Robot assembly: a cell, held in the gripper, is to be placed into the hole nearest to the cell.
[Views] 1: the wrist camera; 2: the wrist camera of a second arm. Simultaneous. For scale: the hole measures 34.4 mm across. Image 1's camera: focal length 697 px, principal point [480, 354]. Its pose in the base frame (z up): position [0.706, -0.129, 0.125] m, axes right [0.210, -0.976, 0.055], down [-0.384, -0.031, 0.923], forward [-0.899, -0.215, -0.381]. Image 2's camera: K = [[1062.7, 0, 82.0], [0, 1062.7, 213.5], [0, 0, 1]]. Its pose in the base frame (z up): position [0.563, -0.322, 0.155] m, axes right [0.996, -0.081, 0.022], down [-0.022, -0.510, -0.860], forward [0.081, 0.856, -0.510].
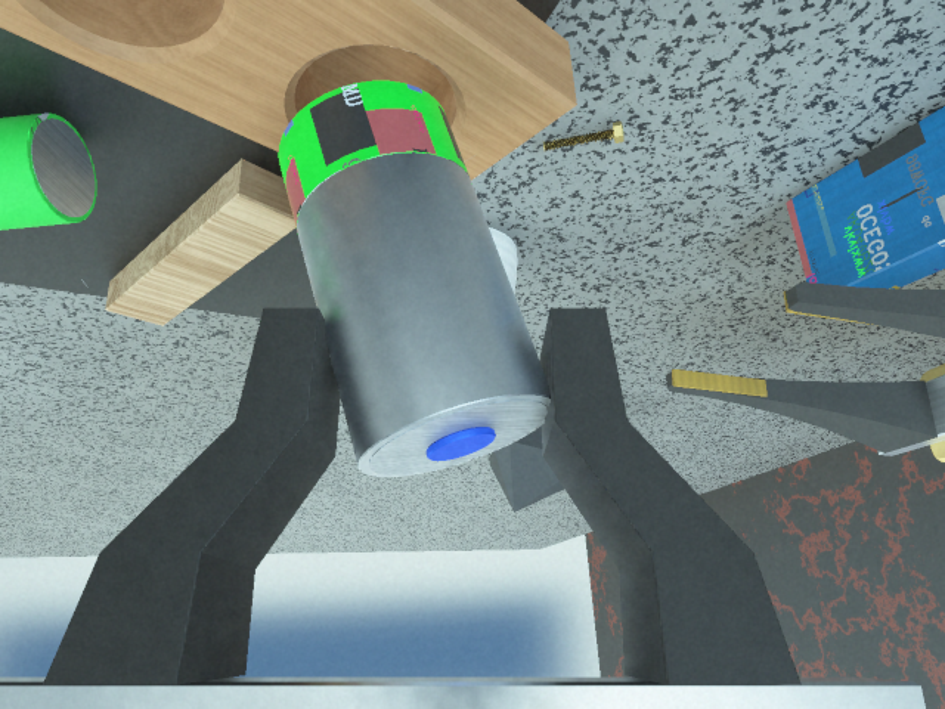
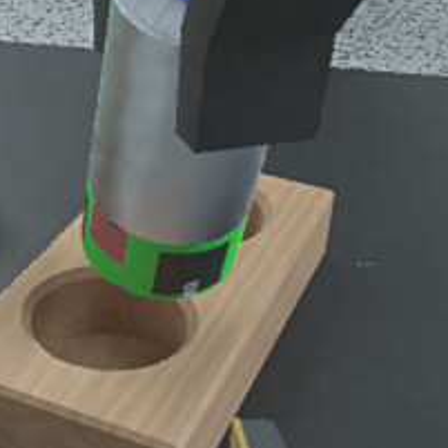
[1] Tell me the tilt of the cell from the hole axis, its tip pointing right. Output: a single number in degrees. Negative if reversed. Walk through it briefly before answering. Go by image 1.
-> Tip at [365, 146]
50 mm back along its center line: [440, 379]
If it were straight, that would be at [363, 392]
The difference has a component of 76.6 px right
At about 6.09 px/mm, that's 76.6 / 6.09 = 12.6 mm
Its back end leans asin(12.6 / 50) = 15° that way, so its tip points left
So: -15
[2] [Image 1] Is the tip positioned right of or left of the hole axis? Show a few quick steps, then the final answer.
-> Tip at [365, 146], hole at [376, 115]
Gap along the axis ≈ 16.6 mm
Pushed straight in, it lands at [366, 79]
Its miss has a component of 10.6 px left
Scale that way ≈ 4.88 px/mm
Offset = 10.6 / 4.88 = 2.2 mm
So: Left
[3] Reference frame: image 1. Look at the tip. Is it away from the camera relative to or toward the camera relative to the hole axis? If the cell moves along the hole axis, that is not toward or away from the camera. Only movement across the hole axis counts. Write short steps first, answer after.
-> Image 1: tip at [365, 146], hole at [376, 115]
Image 2: tip at [158, 241], hole at [109, 314]
Let g be the gap along the axis, d the offset away from image 1's camera, and s the offset to the right in image 1
s ≈ -2.2 mm
In image 1 it looks 5.6 mm out along the axis: 0.75 g + 0.66 d + 0.01 s = 5.6
In image 2 it looks 9.6 mm across the axis (right is positive): -0.98 d + 0.19 s = 9.6
Solving: g = 16.5 mm, d = -10.2 mm
So: Toward
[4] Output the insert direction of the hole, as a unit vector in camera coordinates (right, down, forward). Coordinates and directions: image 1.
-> [-0.05, -0.92, 0.38]
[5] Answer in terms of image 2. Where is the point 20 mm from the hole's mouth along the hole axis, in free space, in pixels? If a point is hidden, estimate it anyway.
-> [113, 235]
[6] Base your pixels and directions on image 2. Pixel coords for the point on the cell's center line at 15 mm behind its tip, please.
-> [169, 189]
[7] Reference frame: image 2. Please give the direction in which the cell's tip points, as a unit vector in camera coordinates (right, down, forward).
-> [-0.09, 0.71, 0.70]
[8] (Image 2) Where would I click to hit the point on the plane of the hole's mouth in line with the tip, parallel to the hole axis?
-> [154, 305]
